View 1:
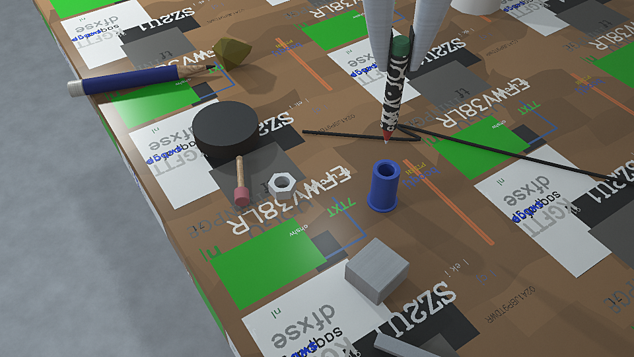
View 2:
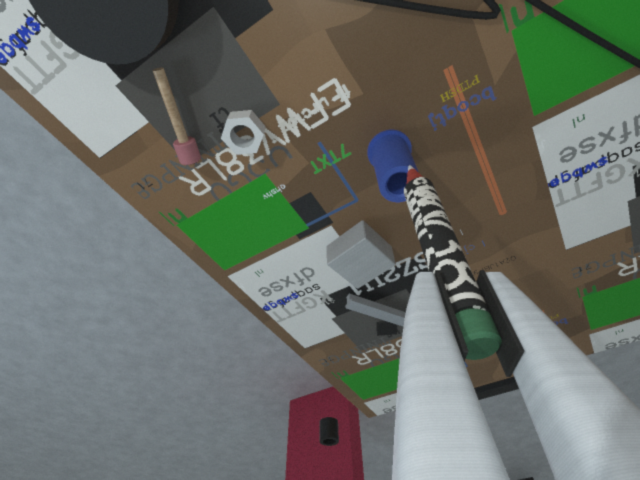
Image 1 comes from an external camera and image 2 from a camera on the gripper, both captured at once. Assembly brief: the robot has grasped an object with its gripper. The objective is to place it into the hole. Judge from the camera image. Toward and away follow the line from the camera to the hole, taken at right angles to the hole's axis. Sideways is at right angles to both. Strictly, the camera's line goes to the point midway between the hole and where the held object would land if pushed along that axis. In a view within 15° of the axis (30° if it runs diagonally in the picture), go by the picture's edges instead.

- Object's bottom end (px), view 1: (385, 143)
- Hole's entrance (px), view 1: (386, 169)
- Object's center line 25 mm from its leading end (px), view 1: (389, 118)
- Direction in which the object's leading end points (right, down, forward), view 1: [0.00, 0.65, 0.76]
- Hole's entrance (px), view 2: (400, 184)
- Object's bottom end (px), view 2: (409, 166)
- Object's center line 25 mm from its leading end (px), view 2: (422, 199)
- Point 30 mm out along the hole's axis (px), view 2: (412, 222)
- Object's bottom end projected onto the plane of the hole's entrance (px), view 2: (405, 154)
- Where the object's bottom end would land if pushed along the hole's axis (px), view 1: (384, 153)
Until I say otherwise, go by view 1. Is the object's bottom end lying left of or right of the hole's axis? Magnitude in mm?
3 mm left
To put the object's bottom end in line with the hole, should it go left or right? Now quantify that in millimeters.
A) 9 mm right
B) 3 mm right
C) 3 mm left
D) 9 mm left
B
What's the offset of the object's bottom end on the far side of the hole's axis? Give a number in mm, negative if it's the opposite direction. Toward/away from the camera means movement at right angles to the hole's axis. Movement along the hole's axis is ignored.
15
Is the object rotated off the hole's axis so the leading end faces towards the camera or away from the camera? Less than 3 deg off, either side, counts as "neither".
neither
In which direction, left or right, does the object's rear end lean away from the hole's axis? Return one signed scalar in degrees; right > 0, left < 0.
1
